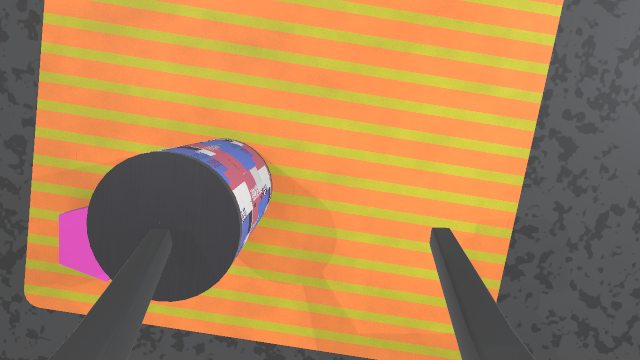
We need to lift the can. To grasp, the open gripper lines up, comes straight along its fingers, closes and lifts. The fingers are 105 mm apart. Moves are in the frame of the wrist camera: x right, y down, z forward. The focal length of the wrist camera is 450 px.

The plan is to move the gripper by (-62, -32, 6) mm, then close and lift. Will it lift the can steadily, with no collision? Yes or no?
No

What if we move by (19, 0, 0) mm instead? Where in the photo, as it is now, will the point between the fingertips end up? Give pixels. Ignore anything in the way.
(347, 236)

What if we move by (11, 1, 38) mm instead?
(326, 228)

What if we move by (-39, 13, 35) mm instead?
(221, 254)

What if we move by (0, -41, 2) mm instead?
(300, 135)
